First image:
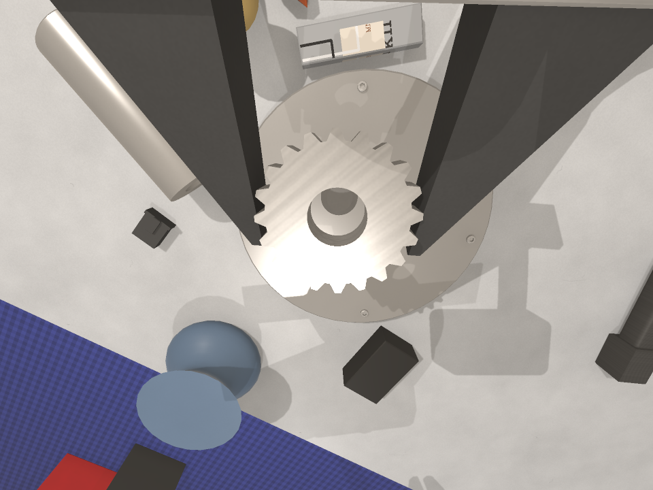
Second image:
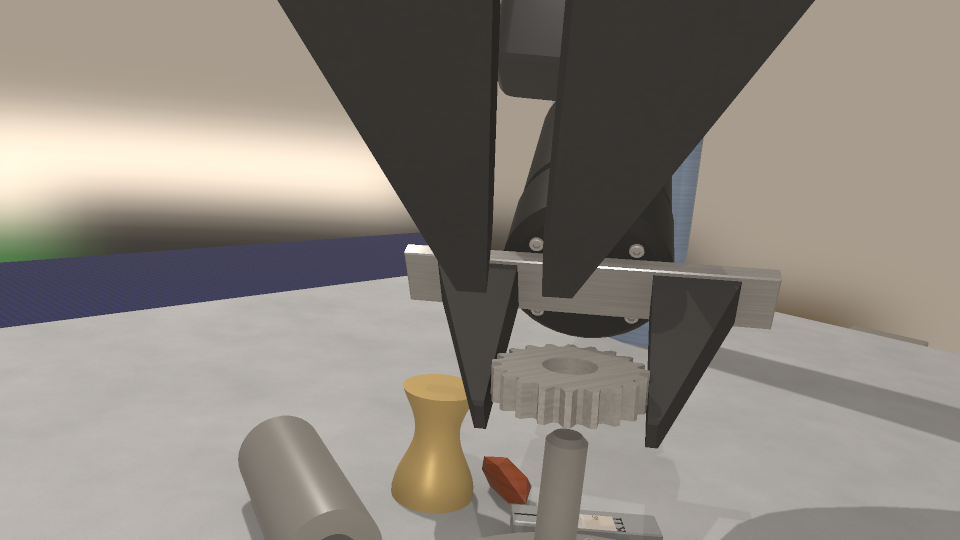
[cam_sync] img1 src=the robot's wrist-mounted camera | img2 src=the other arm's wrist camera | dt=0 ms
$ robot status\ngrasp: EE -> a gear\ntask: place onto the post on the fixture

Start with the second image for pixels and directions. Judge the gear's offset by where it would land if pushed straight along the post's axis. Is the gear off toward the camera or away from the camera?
toward the camera

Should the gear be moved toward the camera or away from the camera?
away from the camera

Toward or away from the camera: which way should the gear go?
Away from the camera

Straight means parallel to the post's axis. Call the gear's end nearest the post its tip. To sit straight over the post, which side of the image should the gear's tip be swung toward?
Left

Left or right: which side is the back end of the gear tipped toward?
Left

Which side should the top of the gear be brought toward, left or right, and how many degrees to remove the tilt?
Right, 3°

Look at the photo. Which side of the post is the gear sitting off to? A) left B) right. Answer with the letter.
A

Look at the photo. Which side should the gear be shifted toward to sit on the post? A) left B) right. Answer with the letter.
B
